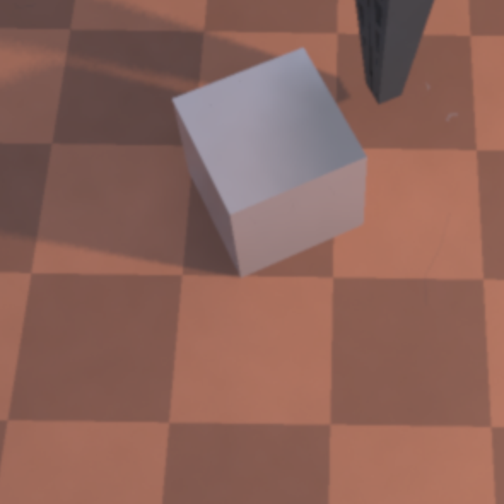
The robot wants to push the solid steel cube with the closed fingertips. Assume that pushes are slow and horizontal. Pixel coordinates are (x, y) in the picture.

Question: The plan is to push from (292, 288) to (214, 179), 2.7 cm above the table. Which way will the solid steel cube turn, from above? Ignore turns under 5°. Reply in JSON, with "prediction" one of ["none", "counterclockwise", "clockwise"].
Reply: {"prediction": "clockwise"}
